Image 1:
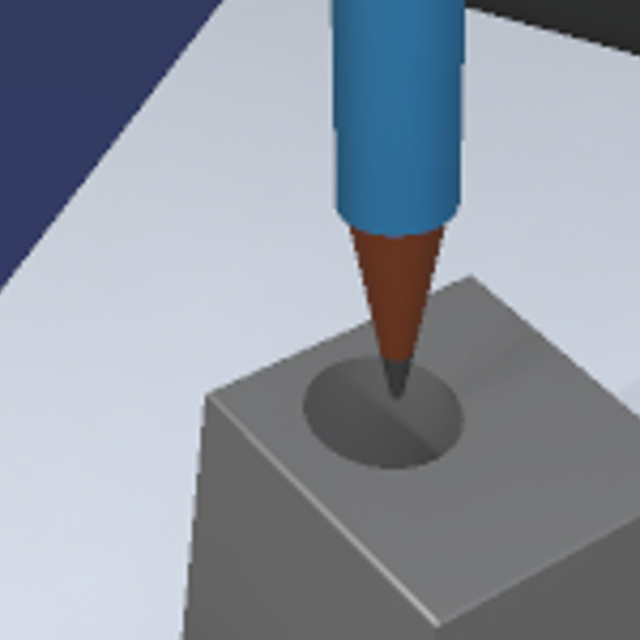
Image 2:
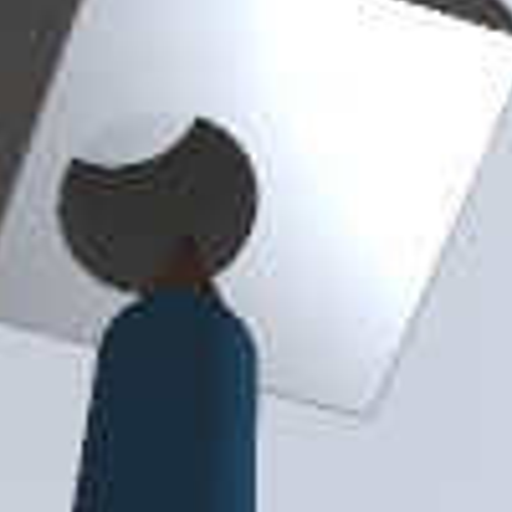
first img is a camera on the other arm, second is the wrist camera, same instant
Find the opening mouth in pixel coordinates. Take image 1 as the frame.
(383, 411)

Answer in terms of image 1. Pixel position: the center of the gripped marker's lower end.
(396, 396)

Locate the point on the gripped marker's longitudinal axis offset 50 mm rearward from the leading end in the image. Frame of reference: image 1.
(398, 76)

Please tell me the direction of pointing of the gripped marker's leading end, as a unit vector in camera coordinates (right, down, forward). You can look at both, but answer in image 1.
[0.07, 0.75, 0.66]

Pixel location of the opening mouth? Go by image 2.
(158, 204)

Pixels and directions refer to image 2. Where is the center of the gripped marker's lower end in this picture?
(187, 242)

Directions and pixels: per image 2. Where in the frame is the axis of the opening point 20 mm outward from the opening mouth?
(183, 277)

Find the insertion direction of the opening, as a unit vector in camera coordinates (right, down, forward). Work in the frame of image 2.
[-0.12, -0.39, 0.92]

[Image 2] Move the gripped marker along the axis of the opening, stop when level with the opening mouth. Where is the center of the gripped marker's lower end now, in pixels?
(180, 220)

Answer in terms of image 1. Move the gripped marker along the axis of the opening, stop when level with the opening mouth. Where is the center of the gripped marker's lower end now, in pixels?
(390, 427)

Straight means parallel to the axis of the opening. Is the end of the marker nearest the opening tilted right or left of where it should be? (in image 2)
right

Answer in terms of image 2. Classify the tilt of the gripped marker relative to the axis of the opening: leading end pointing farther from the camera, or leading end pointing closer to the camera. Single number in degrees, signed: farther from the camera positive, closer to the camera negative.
5

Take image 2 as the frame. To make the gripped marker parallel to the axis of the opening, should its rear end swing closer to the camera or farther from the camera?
farther

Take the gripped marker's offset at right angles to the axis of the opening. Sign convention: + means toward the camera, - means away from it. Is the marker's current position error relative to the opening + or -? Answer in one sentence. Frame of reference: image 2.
The error is -.

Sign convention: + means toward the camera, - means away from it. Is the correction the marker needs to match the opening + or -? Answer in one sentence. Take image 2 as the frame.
The correction is +.

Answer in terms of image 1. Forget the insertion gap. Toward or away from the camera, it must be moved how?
Away from the camera

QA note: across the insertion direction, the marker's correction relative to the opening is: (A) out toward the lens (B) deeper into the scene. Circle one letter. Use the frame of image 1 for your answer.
B
